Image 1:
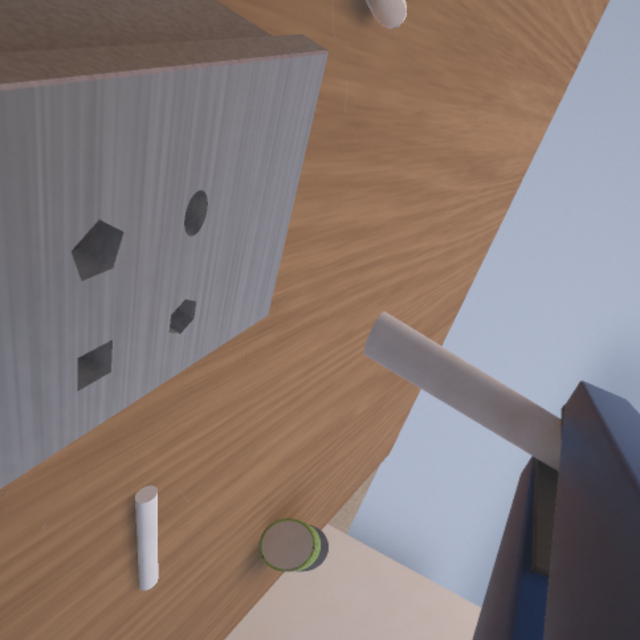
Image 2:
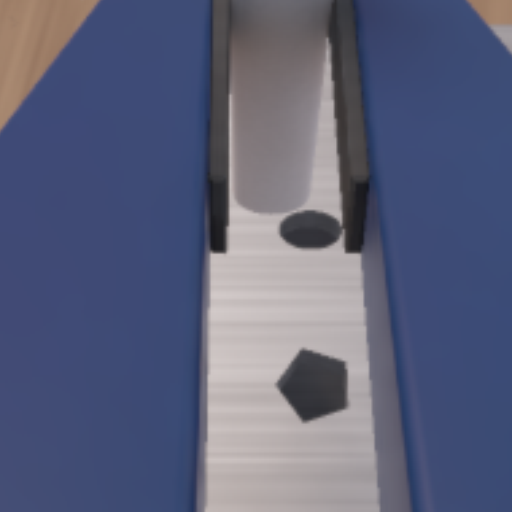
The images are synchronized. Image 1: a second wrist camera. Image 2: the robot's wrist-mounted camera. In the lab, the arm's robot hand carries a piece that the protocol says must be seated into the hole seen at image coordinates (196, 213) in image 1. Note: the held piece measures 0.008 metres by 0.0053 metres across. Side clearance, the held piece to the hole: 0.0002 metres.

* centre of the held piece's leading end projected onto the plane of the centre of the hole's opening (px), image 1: [143, 198]

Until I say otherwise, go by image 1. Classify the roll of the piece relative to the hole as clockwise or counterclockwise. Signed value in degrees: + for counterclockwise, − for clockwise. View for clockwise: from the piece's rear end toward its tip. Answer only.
0

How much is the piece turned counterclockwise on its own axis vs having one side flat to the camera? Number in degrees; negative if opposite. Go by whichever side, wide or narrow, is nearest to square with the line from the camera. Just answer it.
+35
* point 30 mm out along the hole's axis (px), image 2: [322, 120]

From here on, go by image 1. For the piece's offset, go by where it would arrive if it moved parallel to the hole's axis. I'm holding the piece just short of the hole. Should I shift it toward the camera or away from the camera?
I should shift it away from the camera.

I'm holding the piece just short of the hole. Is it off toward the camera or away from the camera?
It's off toward the camera.
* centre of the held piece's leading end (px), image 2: [271, 191]
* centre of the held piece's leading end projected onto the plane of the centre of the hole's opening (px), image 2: [265, 321]

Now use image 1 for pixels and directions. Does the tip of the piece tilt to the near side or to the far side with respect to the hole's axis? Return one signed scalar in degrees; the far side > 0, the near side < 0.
+1
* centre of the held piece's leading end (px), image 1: [374, 333]
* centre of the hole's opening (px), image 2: [310, 229]
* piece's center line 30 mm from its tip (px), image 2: [278, 40]
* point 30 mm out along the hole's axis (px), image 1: [356, 307]
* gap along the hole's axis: 38.0 mm

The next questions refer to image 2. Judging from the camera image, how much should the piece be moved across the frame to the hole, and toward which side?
4.8 mm toward the right

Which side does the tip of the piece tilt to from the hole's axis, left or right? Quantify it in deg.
0 degrees
